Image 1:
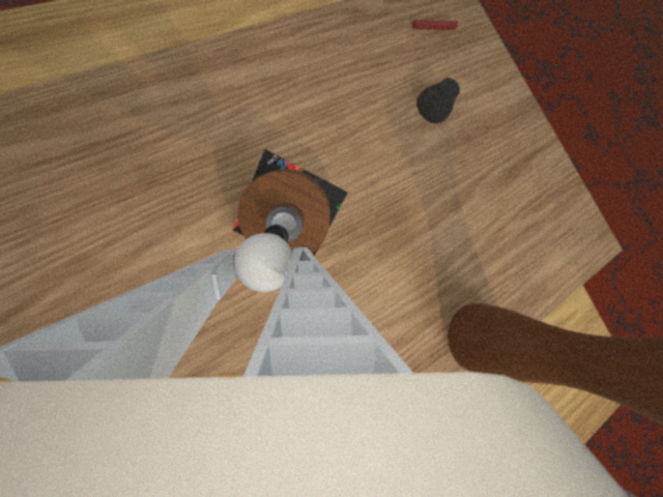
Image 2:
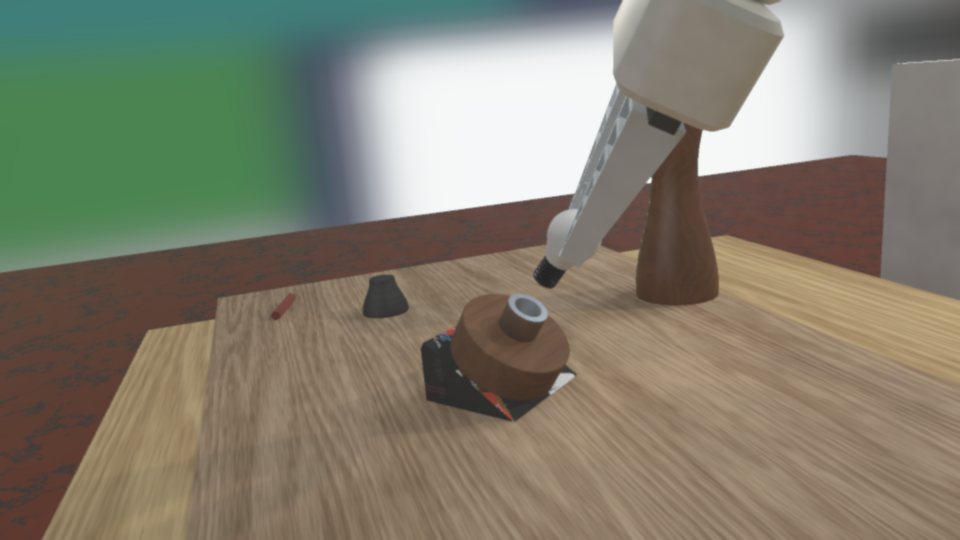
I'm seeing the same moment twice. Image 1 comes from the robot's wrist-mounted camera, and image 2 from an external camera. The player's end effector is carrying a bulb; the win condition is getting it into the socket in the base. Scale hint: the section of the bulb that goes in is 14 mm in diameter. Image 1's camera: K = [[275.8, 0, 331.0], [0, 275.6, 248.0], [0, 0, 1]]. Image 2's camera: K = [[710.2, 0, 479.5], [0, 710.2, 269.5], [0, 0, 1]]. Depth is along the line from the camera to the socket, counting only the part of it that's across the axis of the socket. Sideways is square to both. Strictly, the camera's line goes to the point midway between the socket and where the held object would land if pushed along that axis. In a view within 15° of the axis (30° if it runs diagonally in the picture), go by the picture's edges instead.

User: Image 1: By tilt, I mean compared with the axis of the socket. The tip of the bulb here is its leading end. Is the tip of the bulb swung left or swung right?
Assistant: It's swung left.
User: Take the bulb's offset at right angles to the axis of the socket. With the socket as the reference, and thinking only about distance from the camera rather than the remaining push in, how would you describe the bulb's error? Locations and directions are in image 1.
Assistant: Further from the camera than the target
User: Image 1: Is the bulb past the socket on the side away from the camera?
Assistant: Yes
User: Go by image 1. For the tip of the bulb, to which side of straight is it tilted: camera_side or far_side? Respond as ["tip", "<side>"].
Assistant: ["tip", "camera_side"]
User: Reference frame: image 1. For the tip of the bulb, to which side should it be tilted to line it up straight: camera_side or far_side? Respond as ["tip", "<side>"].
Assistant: ["tip", "far_side"]
